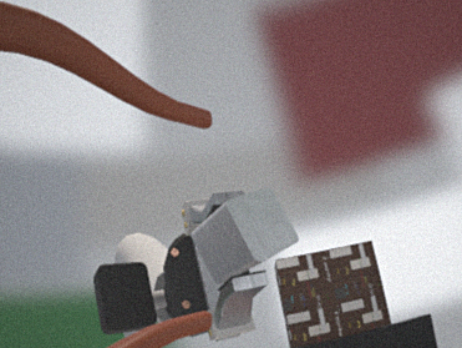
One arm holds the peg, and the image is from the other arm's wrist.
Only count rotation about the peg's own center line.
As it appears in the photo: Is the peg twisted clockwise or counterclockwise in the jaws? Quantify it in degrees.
17° counterclockwise
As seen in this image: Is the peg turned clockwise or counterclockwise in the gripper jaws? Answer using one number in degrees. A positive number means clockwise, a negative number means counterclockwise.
-17
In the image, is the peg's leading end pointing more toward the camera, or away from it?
Toward
